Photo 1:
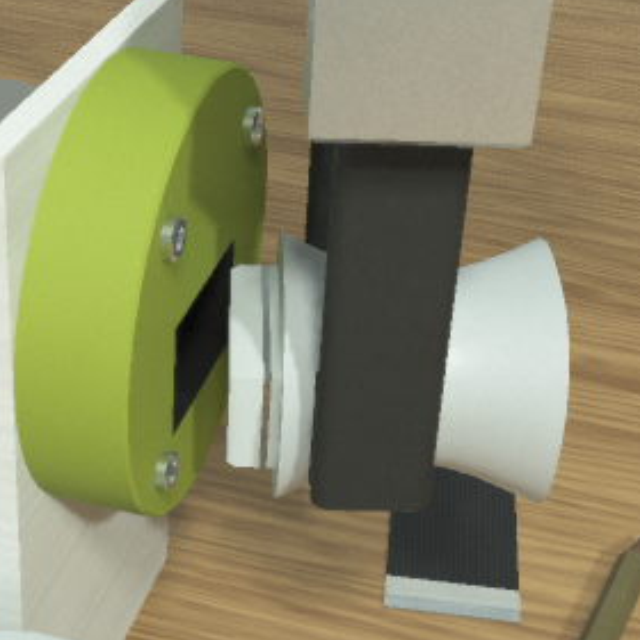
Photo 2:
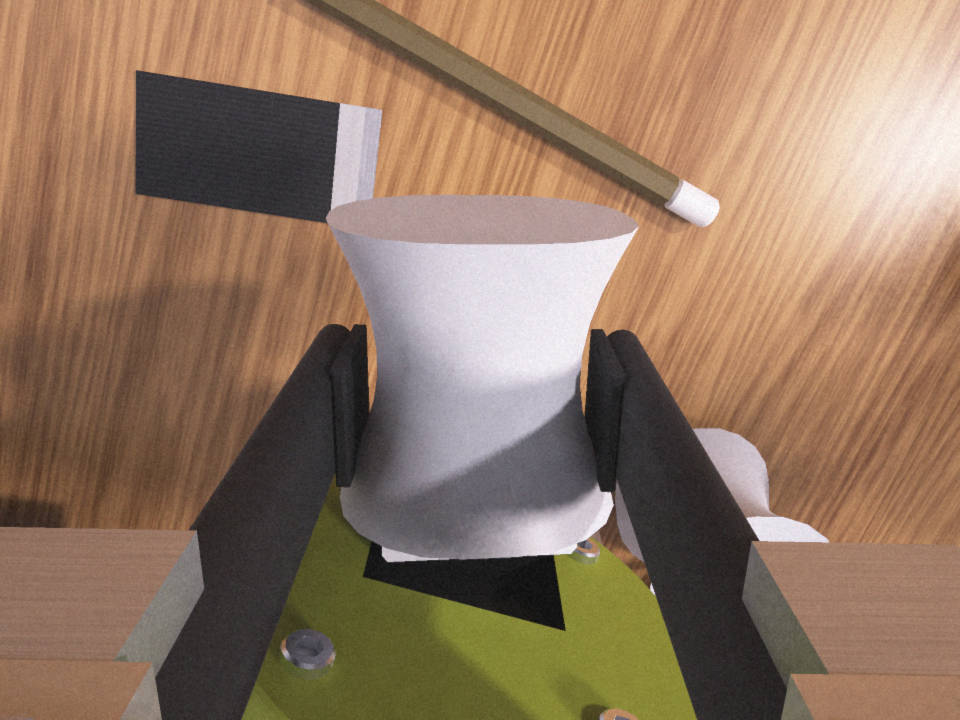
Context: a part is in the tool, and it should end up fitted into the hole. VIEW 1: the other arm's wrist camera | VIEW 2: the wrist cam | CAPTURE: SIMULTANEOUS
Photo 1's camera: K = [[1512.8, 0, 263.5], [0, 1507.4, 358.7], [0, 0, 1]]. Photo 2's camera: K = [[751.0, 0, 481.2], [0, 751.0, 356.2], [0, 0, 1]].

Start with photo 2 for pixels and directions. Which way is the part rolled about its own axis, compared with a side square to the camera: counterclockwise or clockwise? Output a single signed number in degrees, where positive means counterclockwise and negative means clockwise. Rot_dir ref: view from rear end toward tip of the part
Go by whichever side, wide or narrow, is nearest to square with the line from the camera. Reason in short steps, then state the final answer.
Across its tip, its midline runs from [388, 529] to [559, 522]
Square to the camera, that would run from [388, 524] to [560, 527]
So it's rolled about 6° counterclockwise
=> 6
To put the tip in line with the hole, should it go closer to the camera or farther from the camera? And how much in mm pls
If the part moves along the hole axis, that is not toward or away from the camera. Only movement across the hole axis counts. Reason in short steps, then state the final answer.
Photo 2: tip at [474, 525], hole at [466, 564]
Photo 1: tip at [228, 363], hole at [204, 334]
Let g be the gap along the axis, d the offset away from photo 2's camera, and s the offset to the right in photo 2
s ≈ -1.0 mm
In photo 2 it looks 6.3 mm out along the axis: 0.84 g + 0.55 d = 6.3
In photo 1 it looks 4.0 mm across the axis (down is positive): 0.92 d + 0.38 s = 4.0
Solving: g = 4.4 mm, d = 4.8 mm
=> closer, 4.8 mm
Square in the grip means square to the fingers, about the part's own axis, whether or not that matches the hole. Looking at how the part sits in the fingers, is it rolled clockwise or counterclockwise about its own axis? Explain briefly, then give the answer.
Across its tip, its midline runs from [388, 529] to [559, 522]
Square in the fingers, that would run from [388, 524] to [560, 527]
So it's rolled about 6° counterclockwise
=> counterclockwise
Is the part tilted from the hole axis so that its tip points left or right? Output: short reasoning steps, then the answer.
Tip at [474, 525]
50 mm back along its center line: [480, 230]
If it were straight, that would be at [577, 245]
The difference has a component of 94.5 px left
At about 6.8 px/mm, that's 94.5 / 6.8 = 13.9 mm
Its rear end leans asin(13.9 / 50) = 16° that way, so its tip points right
=> right
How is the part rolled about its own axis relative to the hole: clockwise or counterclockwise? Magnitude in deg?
counterclockwise, 6°
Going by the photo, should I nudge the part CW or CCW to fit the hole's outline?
Nudge it 6° CW.
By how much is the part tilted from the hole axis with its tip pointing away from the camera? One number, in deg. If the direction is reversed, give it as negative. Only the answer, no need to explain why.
4
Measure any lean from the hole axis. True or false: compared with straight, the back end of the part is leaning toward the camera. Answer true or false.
true
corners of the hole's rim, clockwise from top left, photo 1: [234, 236], [229, 339], [172, 438], [175, 328]
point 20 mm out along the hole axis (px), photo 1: [320, 357]
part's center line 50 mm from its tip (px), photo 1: [524, 370]
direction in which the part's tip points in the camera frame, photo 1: [-1.00, -0.02, -0.04]
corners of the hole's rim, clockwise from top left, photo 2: [380, 505], [553, 553], [565, 631], [362, 576]
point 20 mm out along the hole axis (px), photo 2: [505, 459]
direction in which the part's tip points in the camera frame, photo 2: [-0.02, 0.94, 0.34]
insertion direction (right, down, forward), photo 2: [-0.31, 0.90, 0.31]
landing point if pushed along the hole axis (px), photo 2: [467, 547]
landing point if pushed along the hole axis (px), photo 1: [203, 358]
